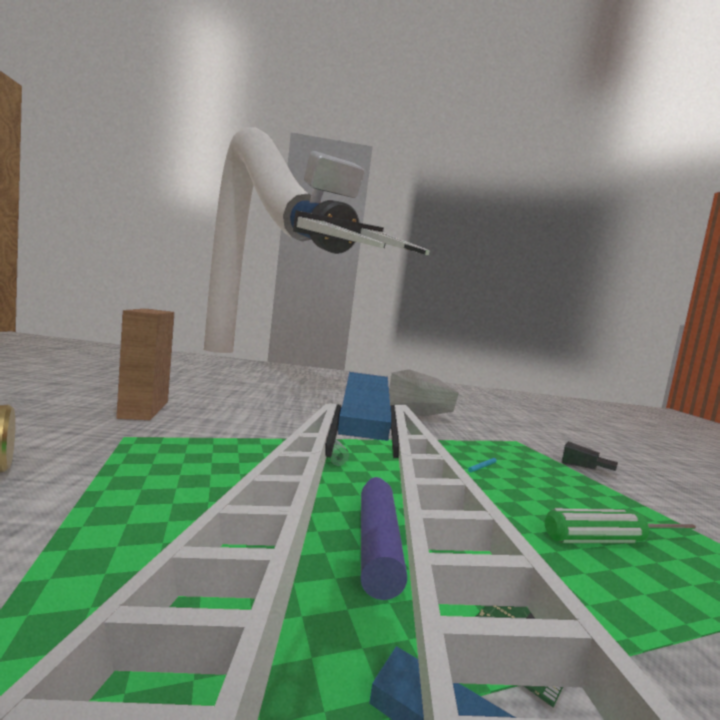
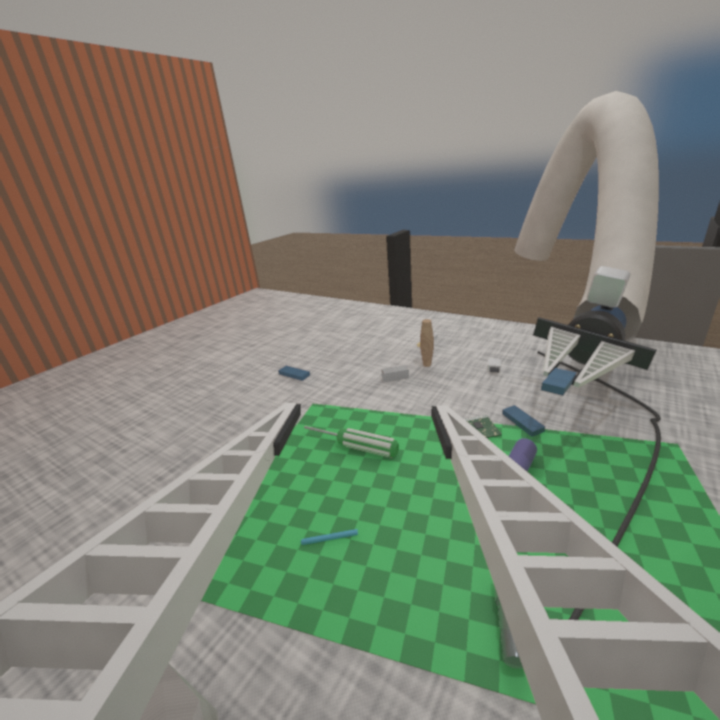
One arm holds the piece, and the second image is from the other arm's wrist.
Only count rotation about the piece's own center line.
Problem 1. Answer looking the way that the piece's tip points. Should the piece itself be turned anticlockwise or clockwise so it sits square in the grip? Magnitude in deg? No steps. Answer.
Anticlockwise, 7°
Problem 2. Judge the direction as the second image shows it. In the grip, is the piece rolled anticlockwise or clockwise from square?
Anticlockwise
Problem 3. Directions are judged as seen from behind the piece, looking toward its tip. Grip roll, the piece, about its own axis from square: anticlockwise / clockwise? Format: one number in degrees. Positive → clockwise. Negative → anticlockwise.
7
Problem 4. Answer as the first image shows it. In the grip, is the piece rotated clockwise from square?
Yes
